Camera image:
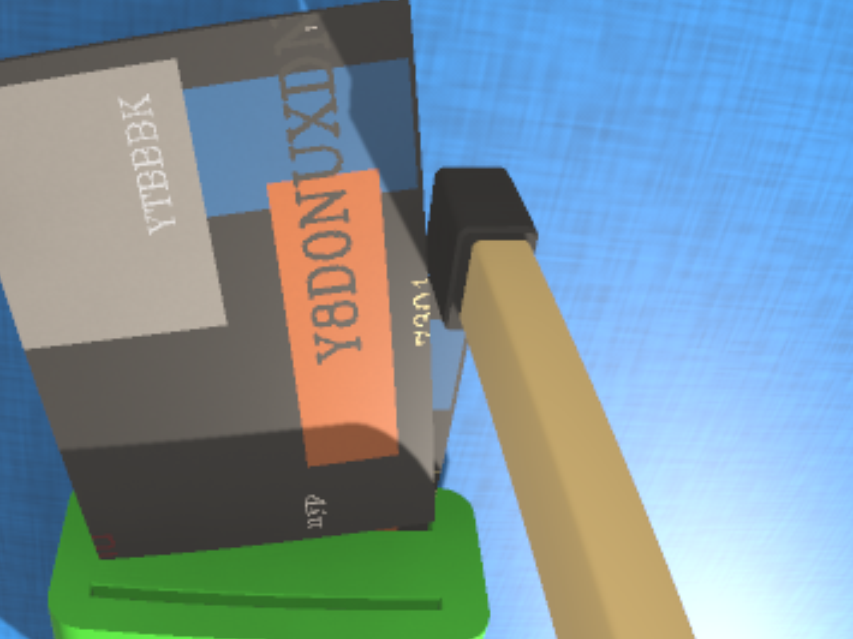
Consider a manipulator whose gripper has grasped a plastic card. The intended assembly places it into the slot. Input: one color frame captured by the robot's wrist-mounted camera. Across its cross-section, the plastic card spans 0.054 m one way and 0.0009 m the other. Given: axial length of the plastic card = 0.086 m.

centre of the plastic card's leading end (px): (265, 543)
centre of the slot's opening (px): (266, 600)
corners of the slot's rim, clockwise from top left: (93, 584), (439, 597), (440, 609), (91, 595)
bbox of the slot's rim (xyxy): [91, 584, 440, 609]
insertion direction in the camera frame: [0.00, 0.85, 0.53]
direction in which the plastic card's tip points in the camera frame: [0.16, 0.85, 0.51]
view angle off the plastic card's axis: 40°
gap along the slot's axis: 4 mm
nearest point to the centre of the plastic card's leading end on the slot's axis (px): (267, 583)
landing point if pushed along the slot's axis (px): (264, 560)
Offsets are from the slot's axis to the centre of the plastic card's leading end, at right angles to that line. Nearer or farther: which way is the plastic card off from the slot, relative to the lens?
Farther
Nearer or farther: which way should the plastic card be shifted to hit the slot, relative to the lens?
Nearer
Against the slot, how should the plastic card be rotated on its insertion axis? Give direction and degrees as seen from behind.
Clockwise 4°
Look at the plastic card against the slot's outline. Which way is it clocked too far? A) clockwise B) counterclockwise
B
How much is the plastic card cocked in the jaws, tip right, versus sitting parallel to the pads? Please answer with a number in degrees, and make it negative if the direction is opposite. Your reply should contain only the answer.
9
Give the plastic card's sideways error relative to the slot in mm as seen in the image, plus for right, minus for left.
-1 mm
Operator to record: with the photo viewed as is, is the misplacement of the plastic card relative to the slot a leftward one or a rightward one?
Leftward
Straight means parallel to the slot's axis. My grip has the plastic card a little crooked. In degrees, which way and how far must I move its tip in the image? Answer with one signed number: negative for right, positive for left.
9°
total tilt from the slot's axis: 9°
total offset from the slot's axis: 8 mm
